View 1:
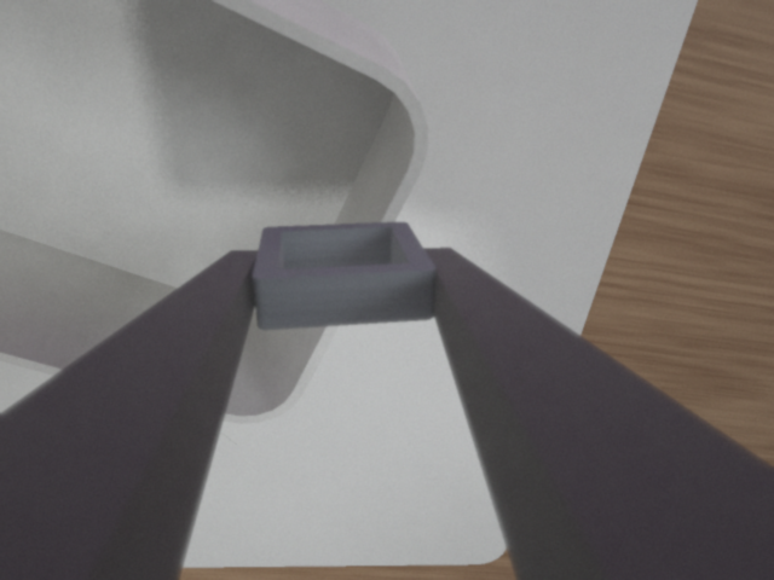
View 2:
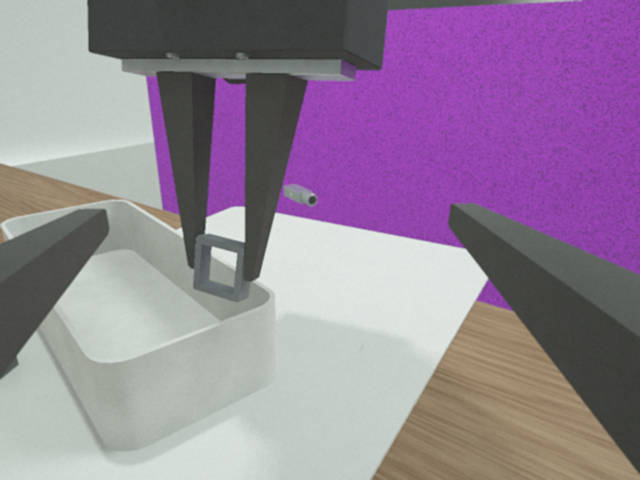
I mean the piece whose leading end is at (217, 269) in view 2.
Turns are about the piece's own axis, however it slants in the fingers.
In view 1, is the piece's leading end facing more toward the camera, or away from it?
Away
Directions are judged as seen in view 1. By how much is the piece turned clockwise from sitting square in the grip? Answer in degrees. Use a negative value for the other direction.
-3
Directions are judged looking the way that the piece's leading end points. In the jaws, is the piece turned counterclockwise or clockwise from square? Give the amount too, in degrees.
3 degrees counterclockwise
